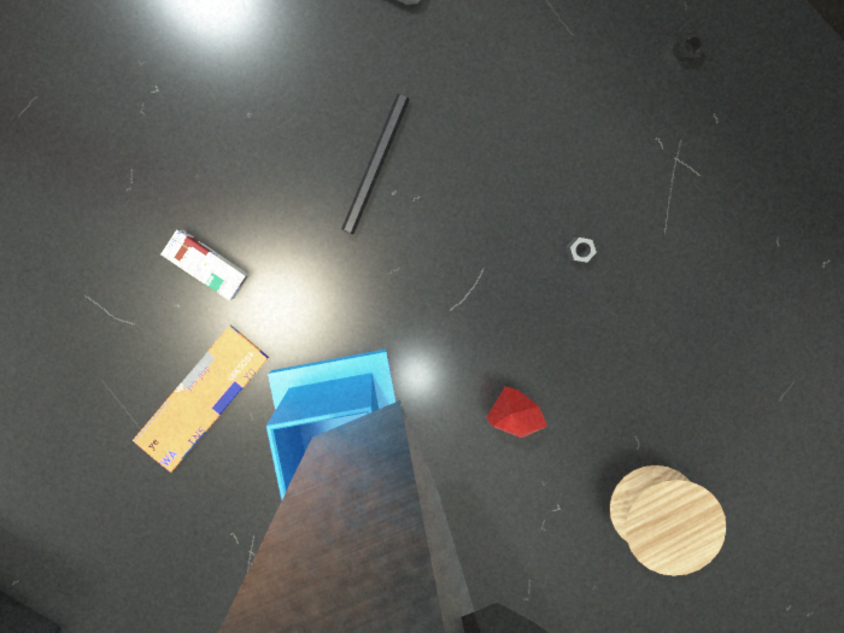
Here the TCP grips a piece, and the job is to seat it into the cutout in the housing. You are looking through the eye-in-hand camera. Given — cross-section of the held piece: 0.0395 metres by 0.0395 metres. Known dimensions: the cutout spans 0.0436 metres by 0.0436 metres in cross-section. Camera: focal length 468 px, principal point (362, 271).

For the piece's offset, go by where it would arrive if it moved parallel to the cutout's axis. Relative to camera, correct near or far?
Far
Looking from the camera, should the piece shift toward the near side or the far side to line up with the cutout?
Far side
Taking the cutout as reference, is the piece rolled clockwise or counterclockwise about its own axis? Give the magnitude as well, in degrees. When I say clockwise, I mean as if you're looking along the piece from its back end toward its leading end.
counterclockwise, 12.3°
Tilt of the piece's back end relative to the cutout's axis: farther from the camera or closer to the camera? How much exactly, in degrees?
closer, 6.3°
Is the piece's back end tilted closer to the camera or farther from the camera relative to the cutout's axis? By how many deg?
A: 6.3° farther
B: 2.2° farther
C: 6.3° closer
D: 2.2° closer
C
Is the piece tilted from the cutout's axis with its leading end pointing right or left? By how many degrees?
right, 1.3°
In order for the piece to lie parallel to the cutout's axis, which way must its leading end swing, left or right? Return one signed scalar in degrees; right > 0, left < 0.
-1.3
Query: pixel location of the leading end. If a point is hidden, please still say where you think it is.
(374, 462)
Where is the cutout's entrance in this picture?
(328, 468)
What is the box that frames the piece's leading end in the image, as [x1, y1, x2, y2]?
[316, 403, 434, 522]
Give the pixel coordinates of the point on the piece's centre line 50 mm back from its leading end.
(373, 520)
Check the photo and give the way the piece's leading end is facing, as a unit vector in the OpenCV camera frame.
[0.04, 0.05, 1.00]
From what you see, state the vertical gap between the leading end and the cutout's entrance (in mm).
18 mm
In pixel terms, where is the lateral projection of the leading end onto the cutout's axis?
(324, 489)
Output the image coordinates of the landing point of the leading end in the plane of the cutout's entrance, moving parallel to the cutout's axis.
(374, 443)
